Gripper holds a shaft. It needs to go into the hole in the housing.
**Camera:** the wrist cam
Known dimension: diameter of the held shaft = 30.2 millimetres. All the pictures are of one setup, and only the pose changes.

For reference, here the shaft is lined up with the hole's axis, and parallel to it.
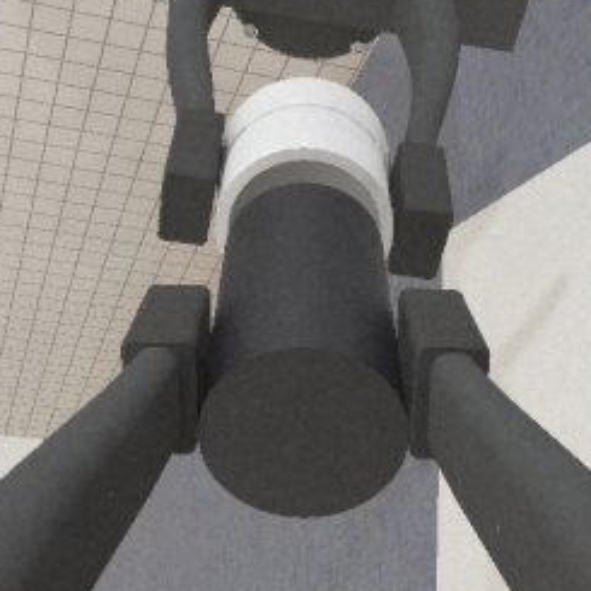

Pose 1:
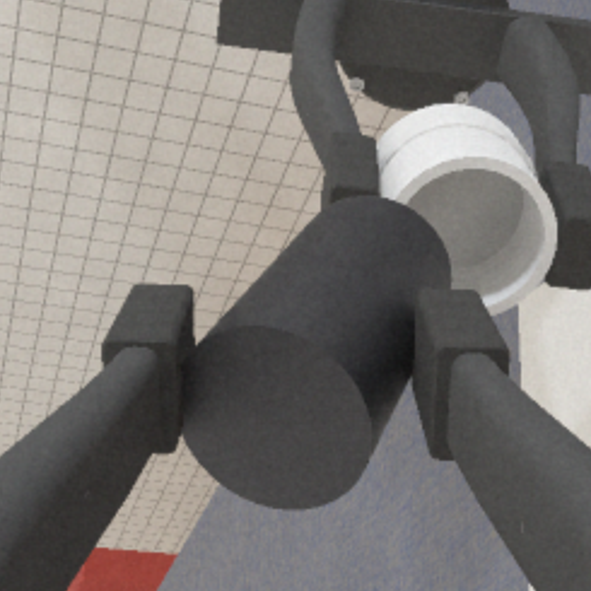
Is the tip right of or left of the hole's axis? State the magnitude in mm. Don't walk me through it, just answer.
Left, 19.6 mm
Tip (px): (372, 271)
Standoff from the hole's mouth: 16.3 mm

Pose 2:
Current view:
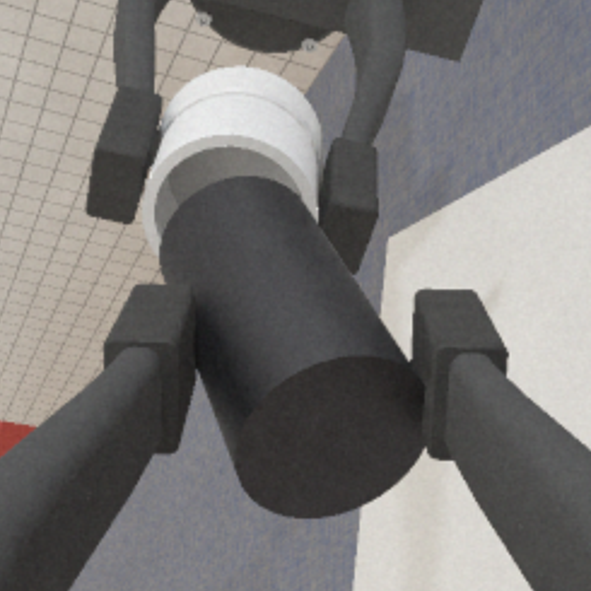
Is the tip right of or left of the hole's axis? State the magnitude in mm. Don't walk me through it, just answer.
Right, 2.4 mm
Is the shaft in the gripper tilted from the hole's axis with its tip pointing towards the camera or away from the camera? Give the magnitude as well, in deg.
Towards, 1°
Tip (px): (237, 248)
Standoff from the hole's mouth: 14.8 mm

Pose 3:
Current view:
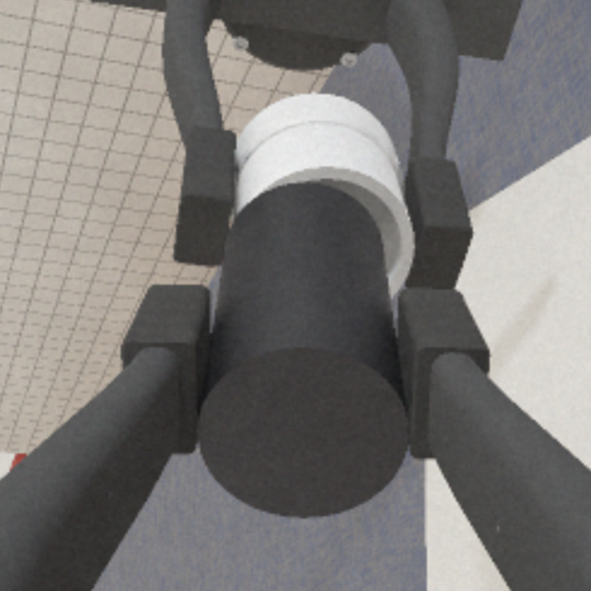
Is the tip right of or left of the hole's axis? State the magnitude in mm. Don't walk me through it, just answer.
Left, 4.0 mm
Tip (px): (303, 255)
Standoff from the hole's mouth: 6.3 mm

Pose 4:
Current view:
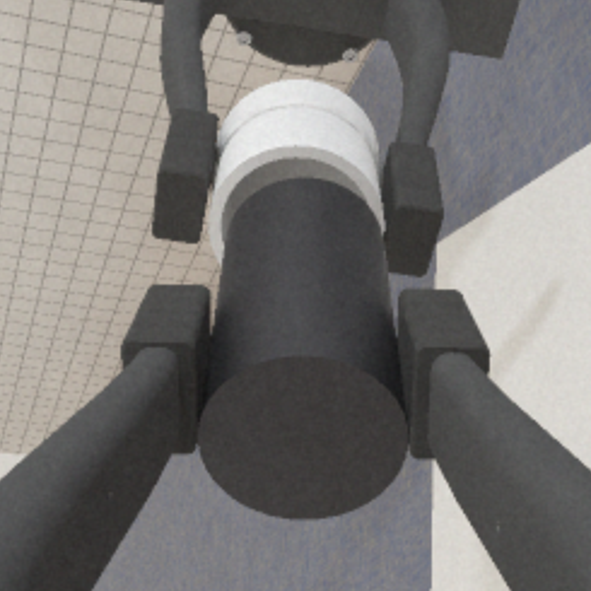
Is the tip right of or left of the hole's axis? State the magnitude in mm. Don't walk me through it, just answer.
Right, 1.6 mm
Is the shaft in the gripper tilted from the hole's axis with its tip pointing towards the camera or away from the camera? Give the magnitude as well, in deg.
Towards, 3°
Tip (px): (304, 249)
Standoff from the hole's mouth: 13.3 mm

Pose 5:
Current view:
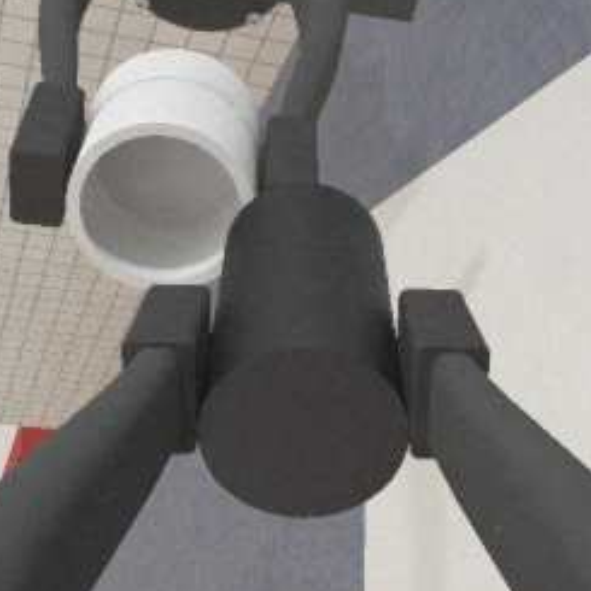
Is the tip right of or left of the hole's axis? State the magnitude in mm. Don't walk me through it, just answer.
Right, 27.6 mm
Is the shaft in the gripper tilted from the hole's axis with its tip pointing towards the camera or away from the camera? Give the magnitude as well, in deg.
Away, 1°
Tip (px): (303, 255)
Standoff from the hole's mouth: 3.2 mm

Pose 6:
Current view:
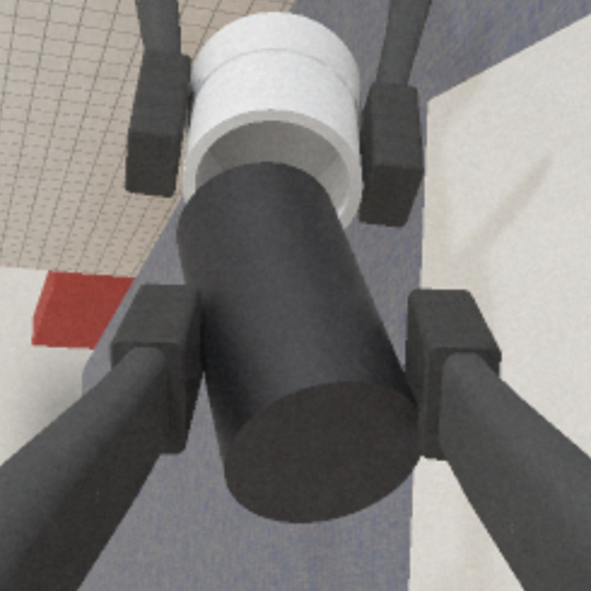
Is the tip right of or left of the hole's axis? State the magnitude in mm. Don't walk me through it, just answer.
Left, 2.7 mm
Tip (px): (256, 230)
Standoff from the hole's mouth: 13.5 mm

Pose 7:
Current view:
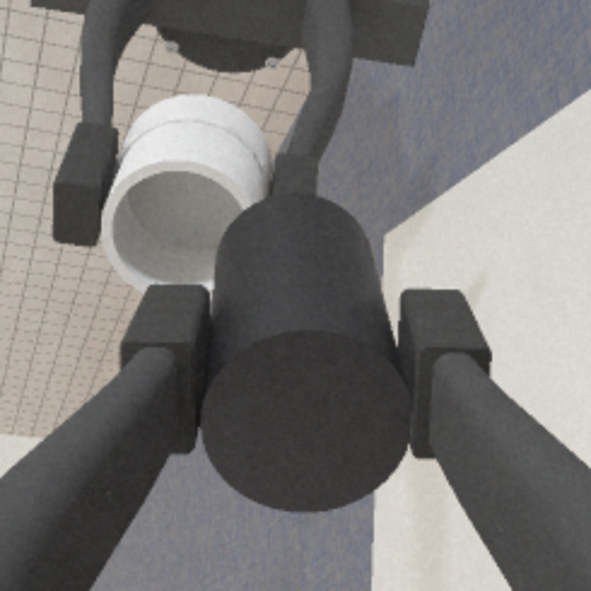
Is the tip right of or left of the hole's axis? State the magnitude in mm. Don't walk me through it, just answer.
Right, 24.0 mm
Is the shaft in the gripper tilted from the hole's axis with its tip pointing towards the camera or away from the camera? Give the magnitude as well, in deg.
Away, 5°
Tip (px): (294, 267)
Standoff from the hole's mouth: 30.7 mm
